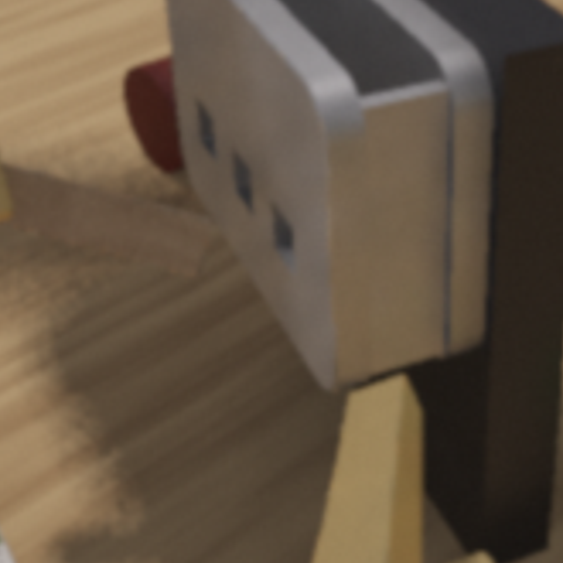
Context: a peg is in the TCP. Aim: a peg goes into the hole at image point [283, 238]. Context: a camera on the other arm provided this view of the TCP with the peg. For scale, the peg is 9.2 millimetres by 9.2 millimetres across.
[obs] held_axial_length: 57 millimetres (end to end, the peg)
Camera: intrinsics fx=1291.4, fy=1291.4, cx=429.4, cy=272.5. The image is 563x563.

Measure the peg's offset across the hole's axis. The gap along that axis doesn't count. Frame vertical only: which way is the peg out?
Toward the top

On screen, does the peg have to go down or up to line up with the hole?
Down

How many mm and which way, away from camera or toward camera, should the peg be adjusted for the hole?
10.3 mm toward the camera.

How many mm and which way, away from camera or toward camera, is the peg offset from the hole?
10.3 mm away from the camera.

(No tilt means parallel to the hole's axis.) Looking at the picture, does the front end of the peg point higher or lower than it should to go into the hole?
lower

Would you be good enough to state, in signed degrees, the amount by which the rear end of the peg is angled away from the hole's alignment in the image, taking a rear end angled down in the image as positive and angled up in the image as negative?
-30.1°

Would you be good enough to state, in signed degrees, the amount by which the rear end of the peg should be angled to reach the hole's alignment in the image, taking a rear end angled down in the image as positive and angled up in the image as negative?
+30.1°

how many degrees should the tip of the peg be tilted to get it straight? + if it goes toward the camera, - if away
-7.6°

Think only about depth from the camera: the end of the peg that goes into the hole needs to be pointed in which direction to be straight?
Away from the camera
